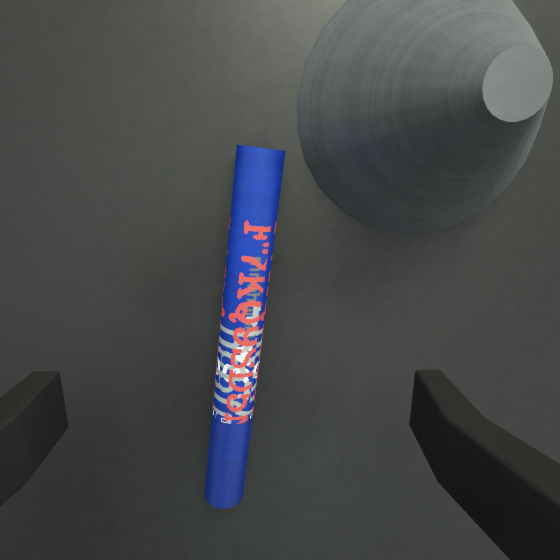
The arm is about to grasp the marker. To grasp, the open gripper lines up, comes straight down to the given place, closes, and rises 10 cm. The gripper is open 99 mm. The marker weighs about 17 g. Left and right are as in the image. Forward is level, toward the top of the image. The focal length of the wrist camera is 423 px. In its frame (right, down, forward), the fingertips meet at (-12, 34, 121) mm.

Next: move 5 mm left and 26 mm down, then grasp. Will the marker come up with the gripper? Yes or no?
No
